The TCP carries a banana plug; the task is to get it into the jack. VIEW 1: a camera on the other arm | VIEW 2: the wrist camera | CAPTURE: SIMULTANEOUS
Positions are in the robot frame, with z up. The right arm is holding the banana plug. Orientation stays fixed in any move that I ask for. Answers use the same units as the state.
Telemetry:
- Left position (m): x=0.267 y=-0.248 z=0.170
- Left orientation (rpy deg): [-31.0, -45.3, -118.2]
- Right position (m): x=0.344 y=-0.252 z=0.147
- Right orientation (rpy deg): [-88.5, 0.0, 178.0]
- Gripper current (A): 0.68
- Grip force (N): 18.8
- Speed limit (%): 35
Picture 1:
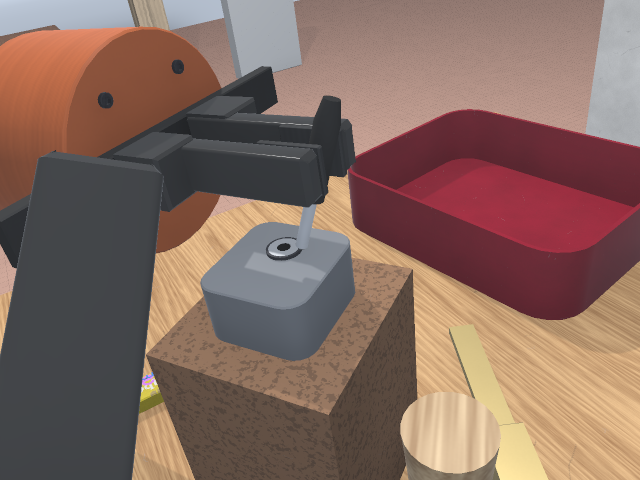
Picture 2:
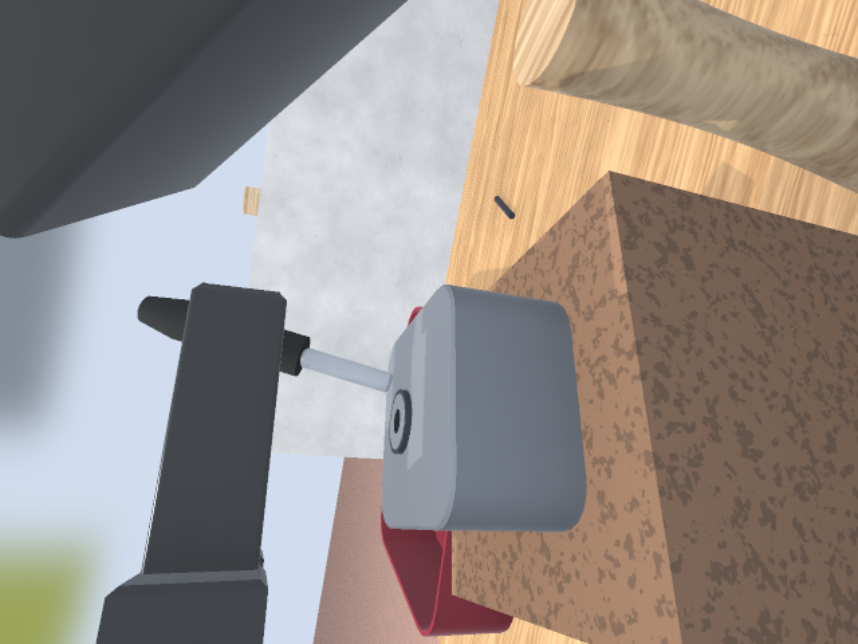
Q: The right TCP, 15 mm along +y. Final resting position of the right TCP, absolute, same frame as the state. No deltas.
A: x=0.344 y=-0.237 z=0.147
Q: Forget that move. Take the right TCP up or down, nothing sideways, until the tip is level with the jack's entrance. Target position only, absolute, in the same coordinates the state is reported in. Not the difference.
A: x=0.344 y=-0.252 z=0.145
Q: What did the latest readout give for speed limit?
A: 35%
